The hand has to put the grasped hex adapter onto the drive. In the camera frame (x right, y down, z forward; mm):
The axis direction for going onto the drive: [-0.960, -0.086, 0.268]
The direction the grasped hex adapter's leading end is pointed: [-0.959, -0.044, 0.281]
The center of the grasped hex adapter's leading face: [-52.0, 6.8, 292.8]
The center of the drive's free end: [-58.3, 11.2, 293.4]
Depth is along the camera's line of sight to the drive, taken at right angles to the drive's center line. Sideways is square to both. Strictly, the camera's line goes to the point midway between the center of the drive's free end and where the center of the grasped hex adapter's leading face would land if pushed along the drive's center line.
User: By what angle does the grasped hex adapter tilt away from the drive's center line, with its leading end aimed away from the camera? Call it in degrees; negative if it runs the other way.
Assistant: 1

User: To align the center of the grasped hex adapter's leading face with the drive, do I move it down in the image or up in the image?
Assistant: Down

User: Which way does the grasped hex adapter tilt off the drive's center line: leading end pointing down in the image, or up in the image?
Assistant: Down

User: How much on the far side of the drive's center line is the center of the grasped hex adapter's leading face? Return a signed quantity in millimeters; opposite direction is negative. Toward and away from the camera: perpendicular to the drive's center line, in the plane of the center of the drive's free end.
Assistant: 0.8
